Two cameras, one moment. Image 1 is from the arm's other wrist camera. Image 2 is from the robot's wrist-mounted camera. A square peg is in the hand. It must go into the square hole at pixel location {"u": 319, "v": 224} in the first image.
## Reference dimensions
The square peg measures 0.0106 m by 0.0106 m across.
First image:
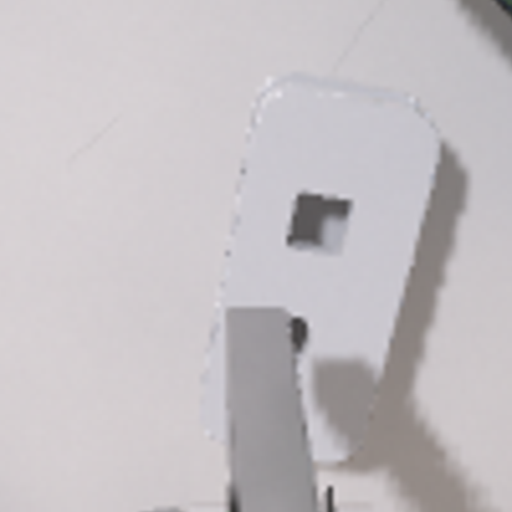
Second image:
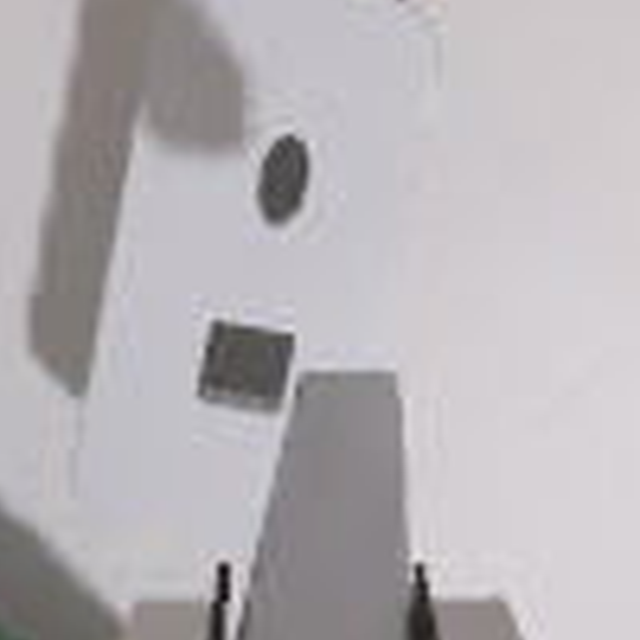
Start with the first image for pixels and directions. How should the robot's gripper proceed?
Swing the square peg's rear end 4.6° toward the camera, pivoting on its tip. Turn it 10.0° clockwise, as seen from its rear end. Move the square peg 13.4 mm right and 6.6 mm toward the camera. Then guide it straight in.
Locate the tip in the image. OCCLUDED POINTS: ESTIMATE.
(255, 335)
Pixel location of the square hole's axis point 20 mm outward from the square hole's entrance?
(325, 253)
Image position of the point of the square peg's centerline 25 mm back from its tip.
(262, 404)
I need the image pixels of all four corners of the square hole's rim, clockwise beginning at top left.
(297, 190), (355, 201), (341, 257), (285, 247)
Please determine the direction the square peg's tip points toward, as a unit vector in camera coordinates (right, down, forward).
[0.00, -0.51, 0.86]
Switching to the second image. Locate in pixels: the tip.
(348, 420)
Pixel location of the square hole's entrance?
(245, 368)
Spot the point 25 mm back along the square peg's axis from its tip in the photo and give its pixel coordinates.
(341, 499)
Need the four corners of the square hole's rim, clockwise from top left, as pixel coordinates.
(210, 319), (297, 335), (280, 417), (194, 401)
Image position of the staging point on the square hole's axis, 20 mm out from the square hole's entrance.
(236, 421)
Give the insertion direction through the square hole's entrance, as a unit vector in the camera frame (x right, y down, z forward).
[-0.09, -0.19, 0.98]
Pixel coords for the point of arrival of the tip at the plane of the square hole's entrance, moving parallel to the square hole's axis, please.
(342, 310)
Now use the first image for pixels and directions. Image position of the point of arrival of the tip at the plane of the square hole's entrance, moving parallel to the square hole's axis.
(255, 263)
